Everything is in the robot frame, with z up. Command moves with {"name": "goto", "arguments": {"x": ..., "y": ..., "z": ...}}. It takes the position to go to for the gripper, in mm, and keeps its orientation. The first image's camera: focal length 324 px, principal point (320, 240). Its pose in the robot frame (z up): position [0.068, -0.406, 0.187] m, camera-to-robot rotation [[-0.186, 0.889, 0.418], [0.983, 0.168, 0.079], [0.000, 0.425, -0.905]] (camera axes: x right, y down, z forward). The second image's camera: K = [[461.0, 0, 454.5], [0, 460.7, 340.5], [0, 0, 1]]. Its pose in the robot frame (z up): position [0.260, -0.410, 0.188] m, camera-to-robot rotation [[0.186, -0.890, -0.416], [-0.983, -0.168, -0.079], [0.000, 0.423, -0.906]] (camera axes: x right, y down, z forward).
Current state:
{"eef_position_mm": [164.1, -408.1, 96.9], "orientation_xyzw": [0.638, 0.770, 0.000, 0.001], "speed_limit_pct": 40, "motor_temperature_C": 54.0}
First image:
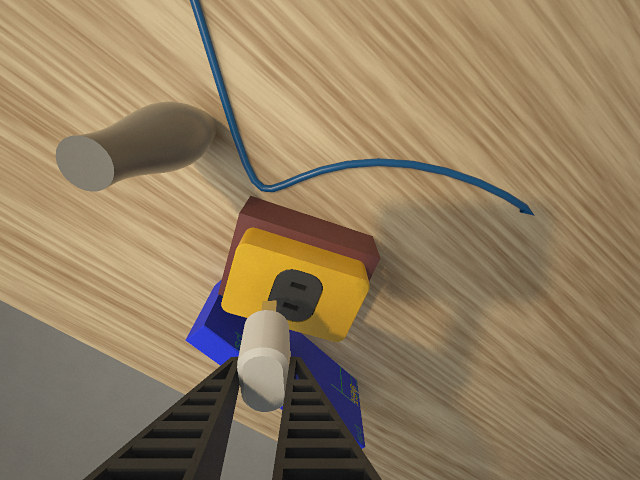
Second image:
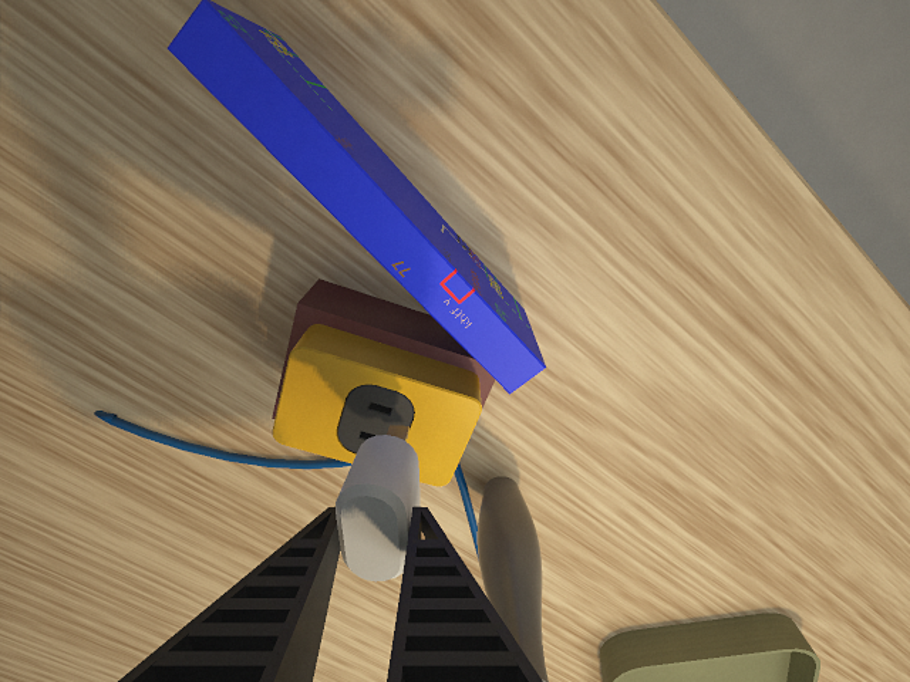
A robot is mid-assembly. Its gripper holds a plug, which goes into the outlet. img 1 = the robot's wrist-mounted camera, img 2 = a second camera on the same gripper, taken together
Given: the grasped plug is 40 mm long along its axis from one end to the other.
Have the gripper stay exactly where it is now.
{"name": "goto", "arguments": {"x": 164.1, "y": -408.1, "z": 96.9}}
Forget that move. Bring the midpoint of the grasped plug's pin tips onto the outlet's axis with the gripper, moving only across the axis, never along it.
{"name": "goto", "arguments": {"x": 161.6, "y": -398.2, "z": 96.9}}
